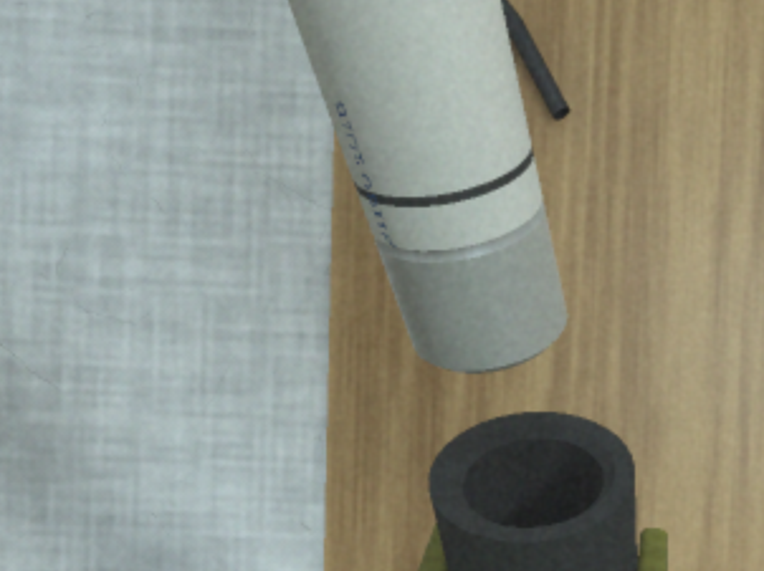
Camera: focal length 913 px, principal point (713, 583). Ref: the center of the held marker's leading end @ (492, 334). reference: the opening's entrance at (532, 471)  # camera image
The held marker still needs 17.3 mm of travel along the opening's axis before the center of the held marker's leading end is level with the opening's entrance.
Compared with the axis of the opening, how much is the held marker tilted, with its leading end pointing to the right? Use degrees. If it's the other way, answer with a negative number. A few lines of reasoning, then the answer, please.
Leading end at (492, 334)
20 mm back along its center line: (428, 111)
If it were straight, that would be at (458, 109)
The difference has a component of 30.1 px to the left
At about 13.14 px/mm, that's 30.1 / 13.14 = 2.3 mm
Its back end leans asin(2.3 / 20) = 7° that way, so its leading end points to the right
=> 7
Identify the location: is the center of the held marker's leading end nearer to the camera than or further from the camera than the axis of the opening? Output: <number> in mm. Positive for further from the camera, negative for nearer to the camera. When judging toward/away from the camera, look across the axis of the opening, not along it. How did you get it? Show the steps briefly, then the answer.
Leading end at (492, 334), opening at (532, 471)
Gap along the axis ≈ 17.3 mm
Pushed straight in, it lands at (514, 476)
Its miss has a component of 2.7 px nearer to the camera
Scale that way ≈ 5.88 px/mm
Offset = 2.7 / 5.88 = 0.5 mm
=> -0.5
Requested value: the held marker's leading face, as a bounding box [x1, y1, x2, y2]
[426, 299, 558, 373]
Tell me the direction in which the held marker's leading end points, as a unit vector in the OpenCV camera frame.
[0.07, 0.68, 0.73]
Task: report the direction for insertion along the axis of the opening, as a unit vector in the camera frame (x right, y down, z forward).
[-0.04, 0.69, 0.72]
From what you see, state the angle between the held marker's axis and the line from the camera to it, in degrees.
60
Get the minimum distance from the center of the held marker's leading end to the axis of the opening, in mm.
2.1
